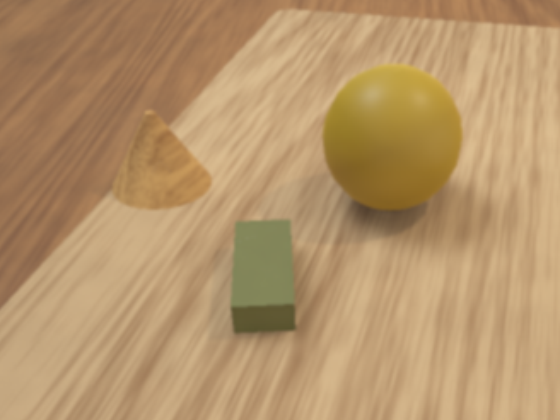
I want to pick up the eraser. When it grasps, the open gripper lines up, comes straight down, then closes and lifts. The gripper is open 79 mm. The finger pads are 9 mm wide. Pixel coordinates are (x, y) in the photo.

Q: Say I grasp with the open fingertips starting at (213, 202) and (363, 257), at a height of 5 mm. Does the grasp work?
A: No
